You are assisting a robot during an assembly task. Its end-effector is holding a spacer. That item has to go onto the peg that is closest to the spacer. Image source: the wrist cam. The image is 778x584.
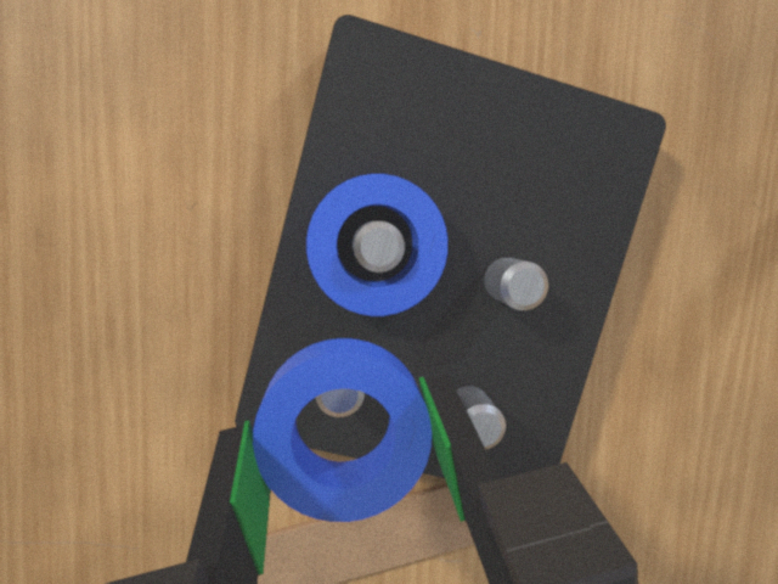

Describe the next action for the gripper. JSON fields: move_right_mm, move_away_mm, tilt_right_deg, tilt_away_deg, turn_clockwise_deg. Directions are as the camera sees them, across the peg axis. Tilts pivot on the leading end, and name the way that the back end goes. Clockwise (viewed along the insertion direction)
{"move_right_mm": -1.0, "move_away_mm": -0.5, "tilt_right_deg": 0, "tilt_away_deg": -1, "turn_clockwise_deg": 0}

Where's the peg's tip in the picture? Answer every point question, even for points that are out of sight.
(339, 395)

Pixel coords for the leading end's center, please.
(343, 416)

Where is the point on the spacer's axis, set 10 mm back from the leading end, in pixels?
(343, 430)

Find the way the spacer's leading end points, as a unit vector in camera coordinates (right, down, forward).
[-0.09, -0.14, 0.99]

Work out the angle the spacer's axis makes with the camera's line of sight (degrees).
21

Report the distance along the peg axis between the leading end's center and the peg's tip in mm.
18.4 mm

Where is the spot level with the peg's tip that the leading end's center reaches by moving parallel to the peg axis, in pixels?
(342, 396)

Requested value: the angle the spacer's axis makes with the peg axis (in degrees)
1
